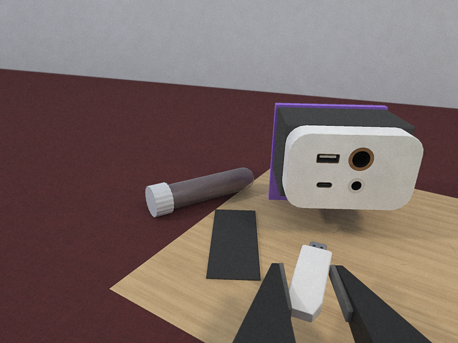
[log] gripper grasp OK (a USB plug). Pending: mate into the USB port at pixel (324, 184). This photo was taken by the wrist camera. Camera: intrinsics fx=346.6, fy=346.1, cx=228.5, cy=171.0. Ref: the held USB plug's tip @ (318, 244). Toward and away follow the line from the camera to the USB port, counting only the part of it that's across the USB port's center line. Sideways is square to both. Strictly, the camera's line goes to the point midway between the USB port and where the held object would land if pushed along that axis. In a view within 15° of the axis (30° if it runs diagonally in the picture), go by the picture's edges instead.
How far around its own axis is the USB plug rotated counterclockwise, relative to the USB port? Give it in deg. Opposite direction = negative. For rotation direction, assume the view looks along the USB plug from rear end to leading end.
0
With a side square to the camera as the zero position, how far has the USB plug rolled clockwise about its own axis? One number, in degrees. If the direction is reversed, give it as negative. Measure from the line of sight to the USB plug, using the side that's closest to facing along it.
-3
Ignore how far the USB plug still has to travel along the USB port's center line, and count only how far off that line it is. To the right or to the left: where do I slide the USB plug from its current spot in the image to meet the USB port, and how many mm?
To the right, 15.7 mm
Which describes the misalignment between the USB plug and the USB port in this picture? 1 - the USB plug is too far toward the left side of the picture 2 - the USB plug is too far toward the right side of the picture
1
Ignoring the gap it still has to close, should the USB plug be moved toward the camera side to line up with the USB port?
Yes
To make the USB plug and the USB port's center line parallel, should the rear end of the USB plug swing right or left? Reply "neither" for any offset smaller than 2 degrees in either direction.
Right
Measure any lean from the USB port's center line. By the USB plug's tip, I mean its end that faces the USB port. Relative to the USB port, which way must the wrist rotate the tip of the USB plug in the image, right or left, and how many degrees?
Left, 21 degrees
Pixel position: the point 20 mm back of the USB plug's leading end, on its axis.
(311, 272)
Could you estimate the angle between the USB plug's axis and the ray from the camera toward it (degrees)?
39
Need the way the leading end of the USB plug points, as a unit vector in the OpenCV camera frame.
[0.37, -0.45, 0.82]
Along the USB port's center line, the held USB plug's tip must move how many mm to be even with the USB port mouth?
44.6 mm
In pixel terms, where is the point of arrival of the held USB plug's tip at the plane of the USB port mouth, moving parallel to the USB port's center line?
(302, 201)
